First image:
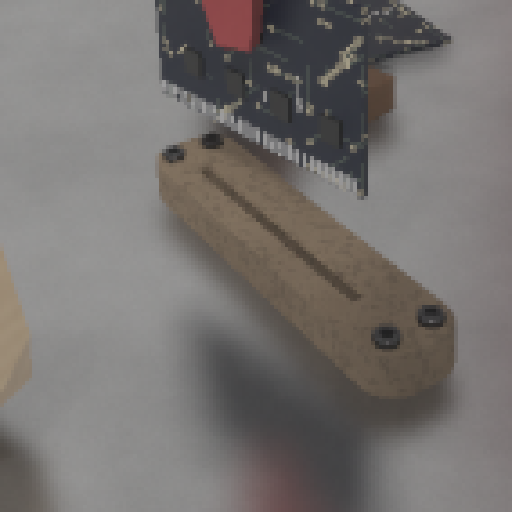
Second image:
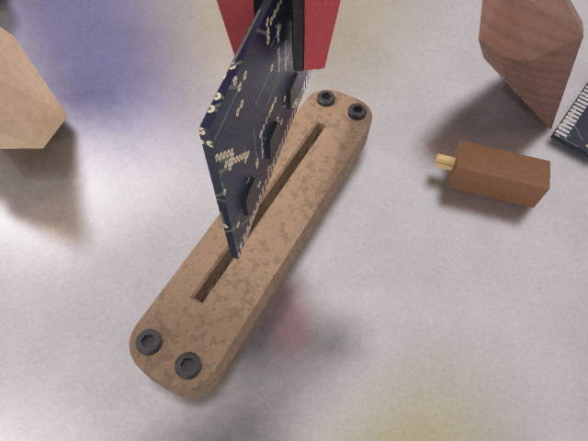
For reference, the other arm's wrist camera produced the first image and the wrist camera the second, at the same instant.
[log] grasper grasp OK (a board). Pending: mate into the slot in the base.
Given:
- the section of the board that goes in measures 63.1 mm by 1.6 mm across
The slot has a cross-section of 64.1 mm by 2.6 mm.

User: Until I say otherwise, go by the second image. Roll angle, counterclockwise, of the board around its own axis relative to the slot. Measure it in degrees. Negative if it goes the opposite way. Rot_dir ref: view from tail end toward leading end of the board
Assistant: 12
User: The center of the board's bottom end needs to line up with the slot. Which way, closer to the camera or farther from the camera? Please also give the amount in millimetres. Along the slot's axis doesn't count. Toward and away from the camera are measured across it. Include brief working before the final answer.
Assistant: The second image: leading end at (281,141), slot at (267,200)
The first image: leading end at (256,140), slot at (272,225)
Let g be the gap along the axis, d the offset away from the second image's camera, and s the offset to the right in the second image
s ≈ 3.5 mm
In the second image it looks 13.8 mm out along the axis: 0.55 g + 0.83 d - 0.02 s = 13.8
In the first image it looks 18.2 mm out along the axis: 0.84 g + 0.27 d + 0.47 s = 18.2
Solving: g = 18.2 mm, d = 4.6 mm
Answer: Closer, 4.6 mm
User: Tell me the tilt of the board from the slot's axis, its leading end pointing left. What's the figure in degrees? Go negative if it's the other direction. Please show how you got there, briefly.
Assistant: Leading end at (281,141)
30 mm back along its center line: (278,40)
If it were straight, that would be at (282,34)
The difference has a component of 4.0 px left
At about 5.46 px/mm, that's 4.0 / 5.46 = 0.7 mm
Its tail end leans asin(0.7 / 30) = 1° that way, so its leading end points right
Answer: -1
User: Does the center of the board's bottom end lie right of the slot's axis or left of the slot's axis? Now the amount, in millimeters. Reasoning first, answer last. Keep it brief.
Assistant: Leading end at (281,141), slot at (267,200)
Gap along the axis ≈ 18.2 mm
Pushed straight in, it lands at (280,186)
Its miss has a component of 13.2 px right
Scale that way ≈ 3.74 px/mm
Offset = 13.2 / 3.74 = 3.5 mm
Answer: Right, 3.5 mm
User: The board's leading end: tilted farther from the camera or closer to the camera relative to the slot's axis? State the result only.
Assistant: Farther
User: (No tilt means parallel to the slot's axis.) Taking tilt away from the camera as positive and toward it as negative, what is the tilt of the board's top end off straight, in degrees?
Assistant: -3°
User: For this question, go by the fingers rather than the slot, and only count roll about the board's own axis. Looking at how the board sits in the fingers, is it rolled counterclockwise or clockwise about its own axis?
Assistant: Clockwise
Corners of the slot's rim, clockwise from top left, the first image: (198,168), (207,165), (362,294), (352,299)
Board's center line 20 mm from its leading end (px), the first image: (253,58)
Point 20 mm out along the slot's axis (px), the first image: (266,144)
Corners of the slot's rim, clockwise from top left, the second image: (318,121), (326,124), (202,301), (193,295)
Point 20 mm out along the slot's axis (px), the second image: (266,152)
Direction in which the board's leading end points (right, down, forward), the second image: [-0.01, 0.47, 0.88]
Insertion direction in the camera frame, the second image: [-0.03, 0.51, 0.86]
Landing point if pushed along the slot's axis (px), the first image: (261,213)
